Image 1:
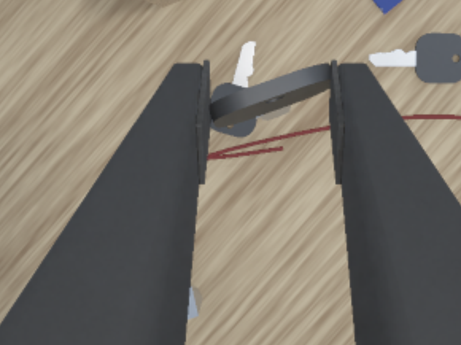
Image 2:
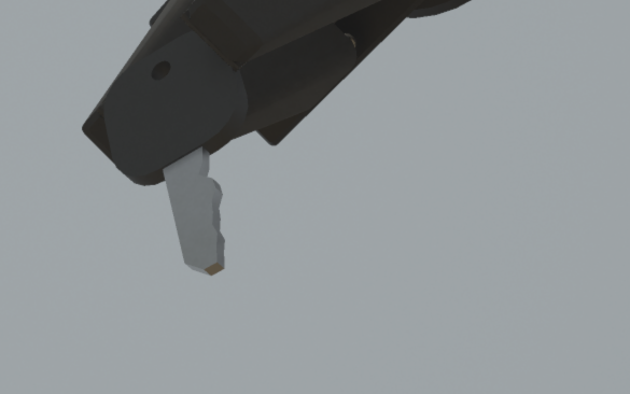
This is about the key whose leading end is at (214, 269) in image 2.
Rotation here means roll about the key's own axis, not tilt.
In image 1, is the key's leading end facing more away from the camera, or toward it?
away
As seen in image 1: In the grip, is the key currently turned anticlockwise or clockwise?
anticlockwise
